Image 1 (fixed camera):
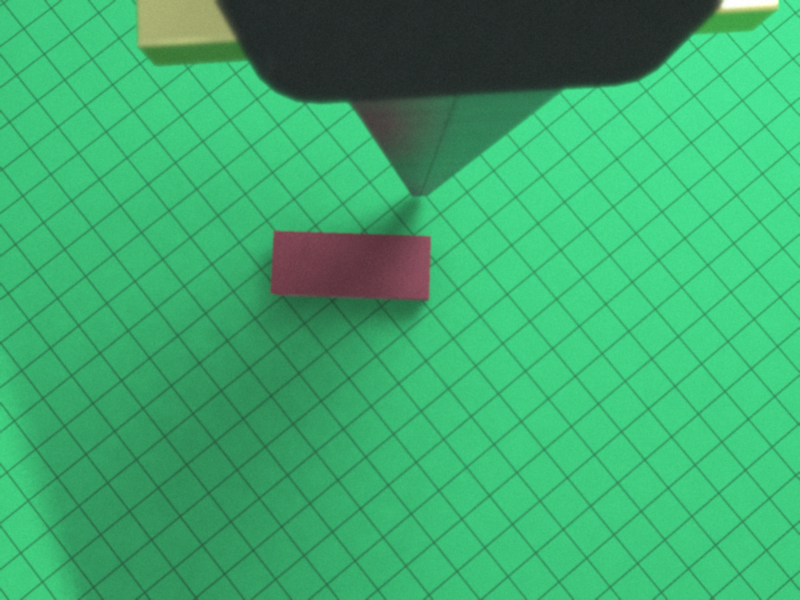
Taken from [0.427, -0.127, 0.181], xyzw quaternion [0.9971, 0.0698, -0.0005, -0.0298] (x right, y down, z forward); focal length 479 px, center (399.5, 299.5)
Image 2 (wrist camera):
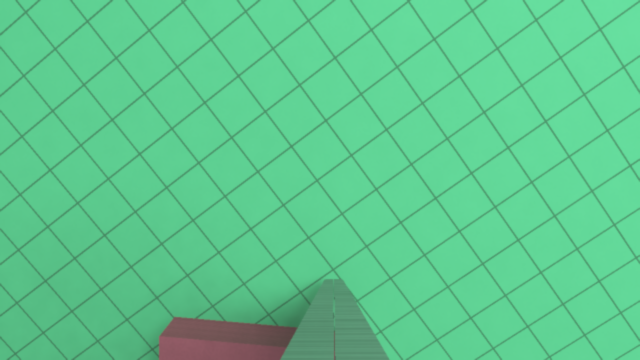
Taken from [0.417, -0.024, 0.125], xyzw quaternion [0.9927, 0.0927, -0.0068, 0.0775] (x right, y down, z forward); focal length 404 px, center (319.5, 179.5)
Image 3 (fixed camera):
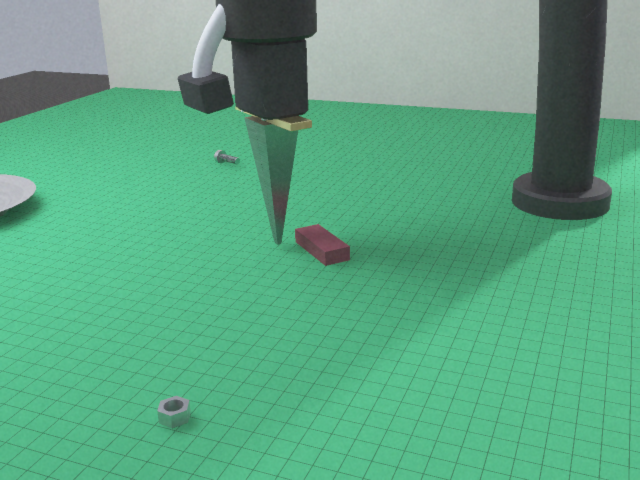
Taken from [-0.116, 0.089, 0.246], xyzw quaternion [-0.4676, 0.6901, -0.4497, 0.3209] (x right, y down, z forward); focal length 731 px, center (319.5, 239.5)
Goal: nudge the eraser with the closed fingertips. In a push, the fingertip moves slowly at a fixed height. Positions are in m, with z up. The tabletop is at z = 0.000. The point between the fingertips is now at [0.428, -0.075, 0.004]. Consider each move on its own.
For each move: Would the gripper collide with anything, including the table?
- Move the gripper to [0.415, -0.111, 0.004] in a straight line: Yes
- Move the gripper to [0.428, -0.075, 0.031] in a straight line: No
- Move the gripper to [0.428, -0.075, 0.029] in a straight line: No
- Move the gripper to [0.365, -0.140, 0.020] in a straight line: Yes
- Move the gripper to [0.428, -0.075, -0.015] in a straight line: Yes
